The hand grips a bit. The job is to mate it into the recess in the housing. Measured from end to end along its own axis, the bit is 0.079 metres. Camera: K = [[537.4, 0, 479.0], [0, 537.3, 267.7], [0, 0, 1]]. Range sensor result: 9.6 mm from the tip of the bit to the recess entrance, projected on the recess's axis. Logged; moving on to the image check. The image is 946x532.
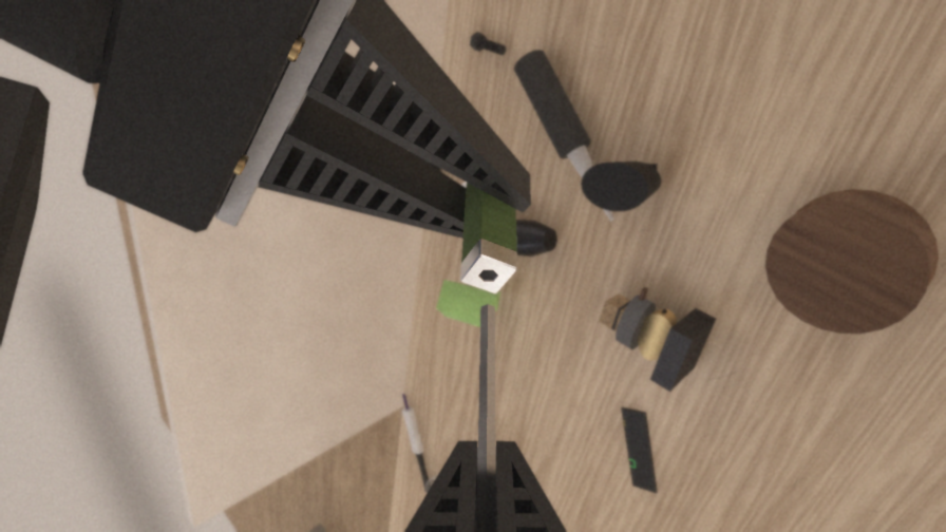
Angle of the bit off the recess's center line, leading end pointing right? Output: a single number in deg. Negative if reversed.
0
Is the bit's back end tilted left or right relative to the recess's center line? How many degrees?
0 degrees
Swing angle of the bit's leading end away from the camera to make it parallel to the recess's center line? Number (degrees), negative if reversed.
-1
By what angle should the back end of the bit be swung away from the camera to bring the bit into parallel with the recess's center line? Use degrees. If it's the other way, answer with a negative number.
1
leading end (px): (487,308)
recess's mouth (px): (488,275)
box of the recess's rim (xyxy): [479, 270, 497, 281]
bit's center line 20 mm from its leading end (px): (487,387)
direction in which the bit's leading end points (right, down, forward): [0.02, -0.73, 0.68]
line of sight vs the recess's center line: 49 degrees
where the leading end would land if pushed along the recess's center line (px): (488,275)
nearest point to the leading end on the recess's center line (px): (487,308)
